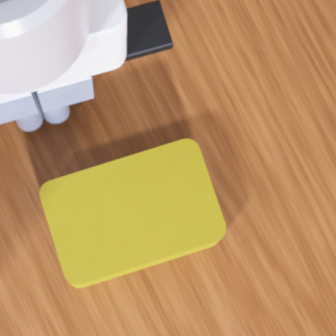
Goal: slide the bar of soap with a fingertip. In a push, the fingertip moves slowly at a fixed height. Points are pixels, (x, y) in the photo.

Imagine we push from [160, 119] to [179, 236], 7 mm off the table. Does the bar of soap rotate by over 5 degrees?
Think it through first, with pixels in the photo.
In the photo, it goes mostly down.
The center of mass is at [132, 214].
The push's line passes right of the center of mass.
Pushing down, right of the center of mass, turns it clockwise.
Answer: Yes
